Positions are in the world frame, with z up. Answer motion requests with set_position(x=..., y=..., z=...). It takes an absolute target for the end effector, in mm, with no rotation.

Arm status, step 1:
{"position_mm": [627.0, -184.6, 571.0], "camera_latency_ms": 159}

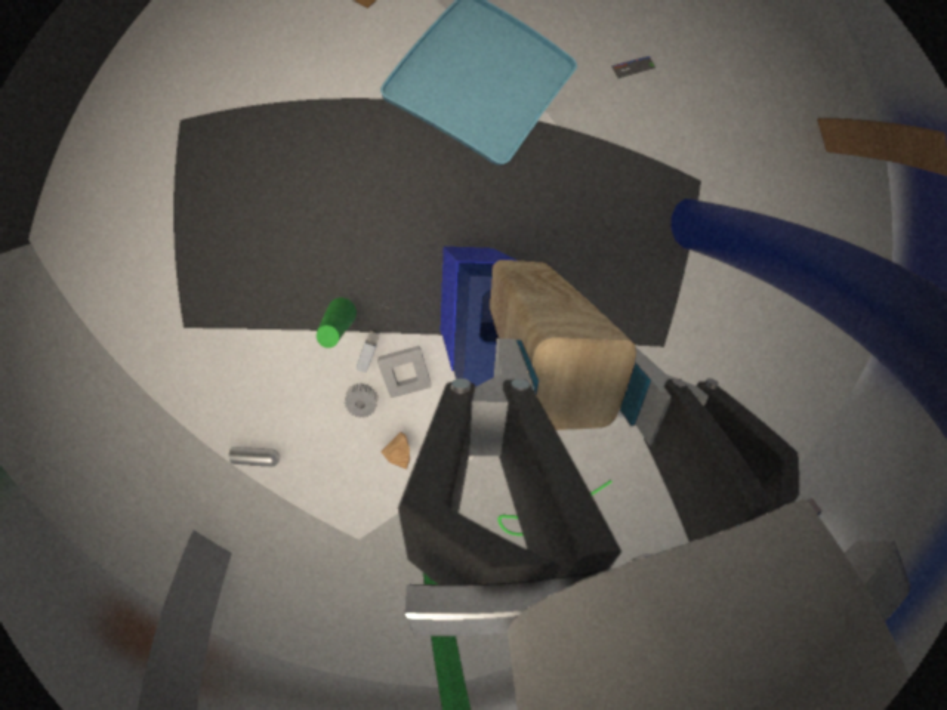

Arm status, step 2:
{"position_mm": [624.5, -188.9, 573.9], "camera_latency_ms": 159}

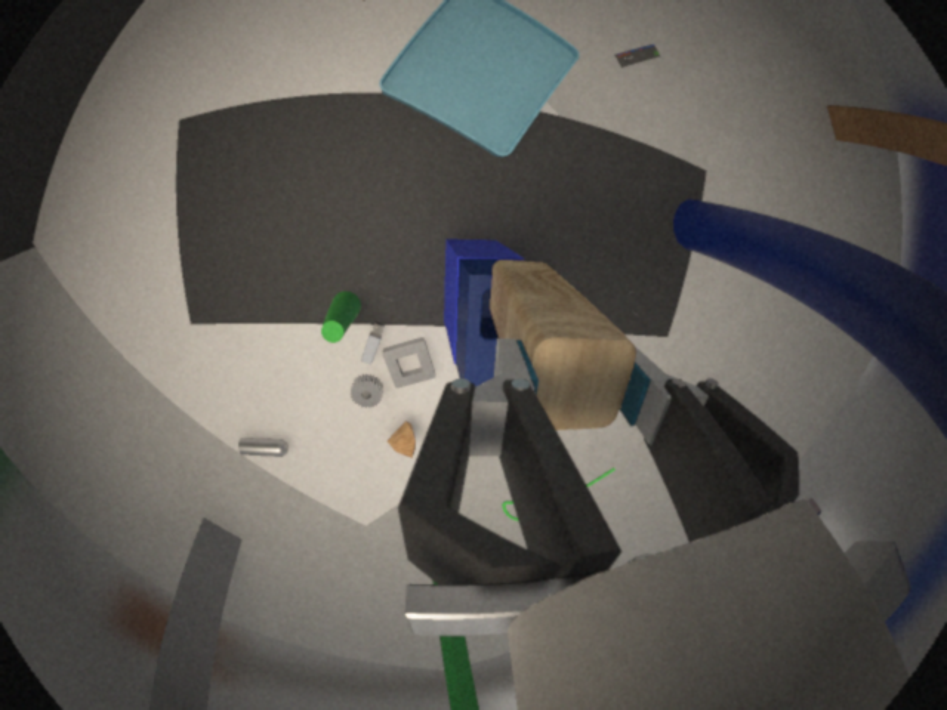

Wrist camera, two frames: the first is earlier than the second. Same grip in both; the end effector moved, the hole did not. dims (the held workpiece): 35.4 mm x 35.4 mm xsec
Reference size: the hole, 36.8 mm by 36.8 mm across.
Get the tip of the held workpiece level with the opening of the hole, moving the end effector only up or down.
set_position(x=624.5, y=-188.9, z=558.7)
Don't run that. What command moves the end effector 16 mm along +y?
set_position(x=624.5, y=-172.9, z=573.9)
